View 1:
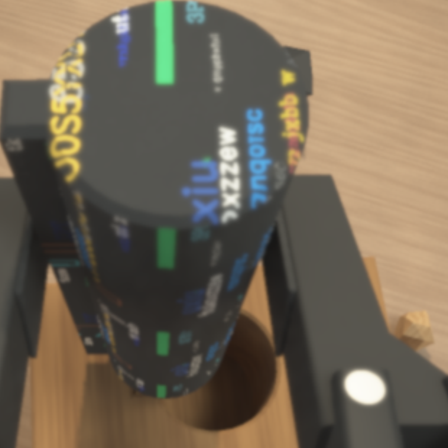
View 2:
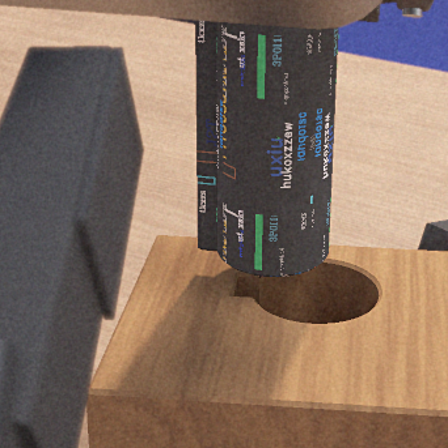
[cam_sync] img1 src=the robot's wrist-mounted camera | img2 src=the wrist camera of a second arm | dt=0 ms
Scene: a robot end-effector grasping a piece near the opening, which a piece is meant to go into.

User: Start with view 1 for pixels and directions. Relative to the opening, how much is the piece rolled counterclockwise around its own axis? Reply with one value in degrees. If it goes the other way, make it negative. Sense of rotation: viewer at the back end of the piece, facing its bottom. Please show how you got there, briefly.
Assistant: Across its bottom, its midline runs from [101, 340] to [229, 340]
Matched to the opening, that would run from [101, 345] to [228, 335]
So it's rolled about 5° clockwise
So: -5
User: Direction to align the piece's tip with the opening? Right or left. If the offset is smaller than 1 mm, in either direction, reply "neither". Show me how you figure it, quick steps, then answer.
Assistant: Bottom at [165, 340], opening at [213, 365]
Gap along the axis ≈ 7.7 mm
Pushed straight in, it lands at [164, 347]
Its miss has a component of 48.2 px left
Scale that way ≈ 3.48 px/mm
Offset = 48.2 / 3.48 = 13.9 mm
So: Right
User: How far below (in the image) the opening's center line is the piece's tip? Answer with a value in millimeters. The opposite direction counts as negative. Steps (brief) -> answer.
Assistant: Bottom at [165, 340], opening at [213, 365]
Gap along the axis ≈ 7.7 mm
Pushed straight in, it lands at [164, 347]
Its miss has a component of 18.8 px up in the image
Scale that way ≈ 3.42 px/mm
Offset = 18.8 / 3.42 = 5.5 mm
So: -5.5
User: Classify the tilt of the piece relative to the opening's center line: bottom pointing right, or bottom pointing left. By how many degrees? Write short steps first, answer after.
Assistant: Bottom at [165, 340]
50 mm back along its center line: [167, 282]
If it were straight, that would be at [167, 283]
The difference has a component of 0.1 px right
At about 4.71 px/mm, that's 0.1 / 4.71 = 0.0 mm
Its back end leans asin(0.0 / 50) = 0° that way
So: 0°
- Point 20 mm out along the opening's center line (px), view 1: [219, 349]
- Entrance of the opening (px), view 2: [316, 288]
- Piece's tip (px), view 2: [273, 252]
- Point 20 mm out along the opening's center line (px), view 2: [318, 227]
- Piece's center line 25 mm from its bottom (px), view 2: [274, 174]
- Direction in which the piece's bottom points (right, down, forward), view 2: [-0.04, 0.92, 0.39]
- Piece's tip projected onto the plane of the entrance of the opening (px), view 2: [272, 275]
